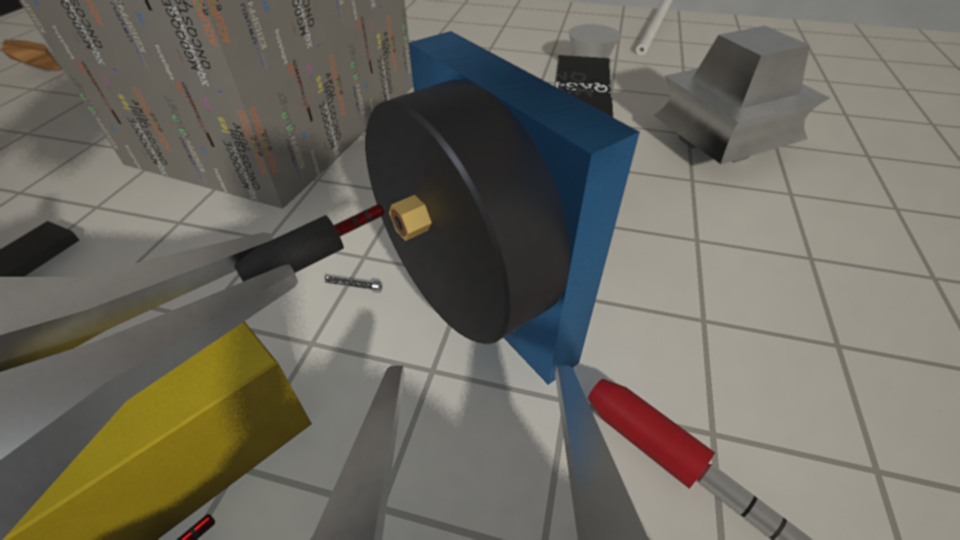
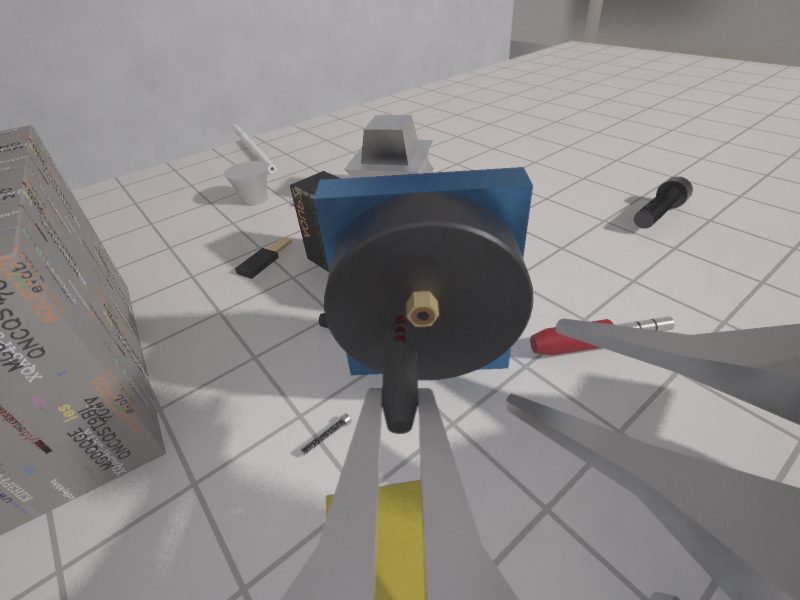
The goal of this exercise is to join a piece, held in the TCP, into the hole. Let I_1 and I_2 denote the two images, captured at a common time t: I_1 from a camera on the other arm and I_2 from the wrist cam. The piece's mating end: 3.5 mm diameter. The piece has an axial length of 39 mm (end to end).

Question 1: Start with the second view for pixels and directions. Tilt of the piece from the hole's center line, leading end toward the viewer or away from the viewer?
toward

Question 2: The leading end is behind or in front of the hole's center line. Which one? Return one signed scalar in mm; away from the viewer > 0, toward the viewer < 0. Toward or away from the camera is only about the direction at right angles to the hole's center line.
0

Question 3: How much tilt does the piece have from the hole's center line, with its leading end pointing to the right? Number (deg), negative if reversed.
1

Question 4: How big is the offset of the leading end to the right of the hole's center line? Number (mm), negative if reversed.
-7

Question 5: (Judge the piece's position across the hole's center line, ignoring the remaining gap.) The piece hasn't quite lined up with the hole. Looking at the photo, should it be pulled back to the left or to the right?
It should be pulled back to the right.
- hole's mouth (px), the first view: (398, 223)
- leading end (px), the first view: (382, 208)
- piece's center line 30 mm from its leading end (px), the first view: (275, 260)
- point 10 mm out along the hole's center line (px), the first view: (364, 238)
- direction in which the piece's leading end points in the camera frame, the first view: [0.81, -0.47, 0.35]
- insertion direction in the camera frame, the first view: [0.80, -0.43, 0.41]
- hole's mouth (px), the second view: (422, 316)
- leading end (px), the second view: (400, 317)
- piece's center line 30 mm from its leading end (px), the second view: (399, 398)
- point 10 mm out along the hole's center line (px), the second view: (424, 338)
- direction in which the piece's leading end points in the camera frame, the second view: [0.01, -0.69, 0.72]
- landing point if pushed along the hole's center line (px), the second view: (400, 315)
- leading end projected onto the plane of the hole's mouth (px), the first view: (385, 207)

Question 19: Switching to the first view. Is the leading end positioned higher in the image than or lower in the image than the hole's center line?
higher

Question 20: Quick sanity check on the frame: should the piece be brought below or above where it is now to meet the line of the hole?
Below
